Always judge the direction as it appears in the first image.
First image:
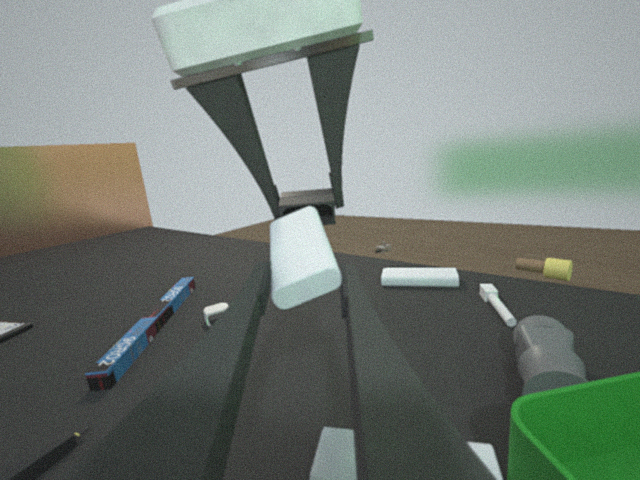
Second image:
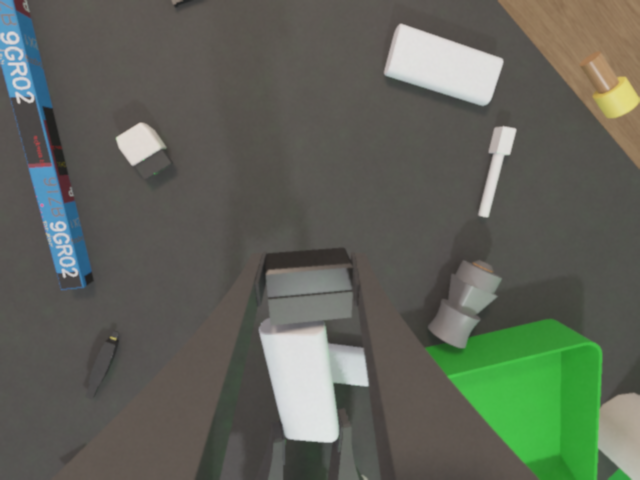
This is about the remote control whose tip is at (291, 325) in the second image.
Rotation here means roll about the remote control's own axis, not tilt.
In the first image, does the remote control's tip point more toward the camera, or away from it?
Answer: away

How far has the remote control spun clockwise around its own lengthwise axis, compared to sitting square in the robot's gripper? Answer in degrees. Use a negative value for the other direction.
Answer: -23

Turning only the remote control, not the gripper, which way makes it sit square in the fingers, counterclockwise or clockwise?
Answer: clockwise
